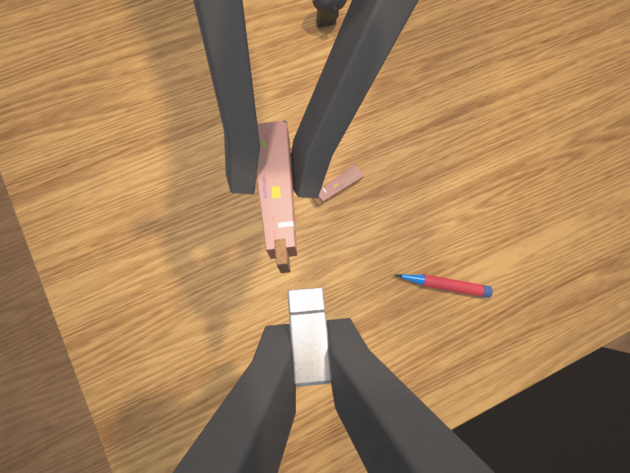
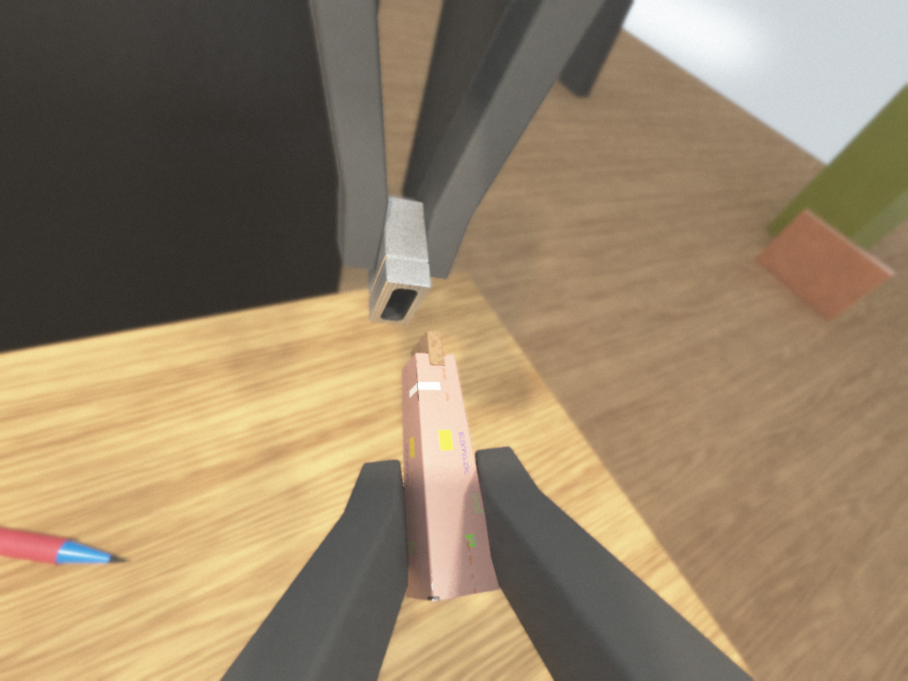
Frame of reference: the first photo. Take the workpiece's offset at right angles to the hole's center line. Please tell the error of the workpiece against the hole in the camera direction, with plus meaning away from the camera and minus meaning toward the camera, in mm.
+1 mm
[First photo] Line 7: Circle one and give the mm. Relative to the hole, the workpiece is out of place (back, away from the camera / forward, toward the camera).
Back, away from the camera, 1 mm
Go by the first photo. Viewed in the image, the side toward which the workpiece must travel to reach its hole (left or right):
Right
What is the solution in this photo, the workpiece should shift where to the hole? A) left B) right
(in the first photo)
B
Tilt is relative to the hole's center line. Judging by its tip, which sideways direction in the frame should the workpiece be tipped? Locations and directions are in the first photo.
Left
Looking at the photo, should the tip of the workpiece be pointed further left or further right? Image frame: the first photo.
It should be pointed further left.
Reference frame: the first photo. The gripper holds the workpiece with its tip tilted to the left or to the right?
The tip is tilted to the right.
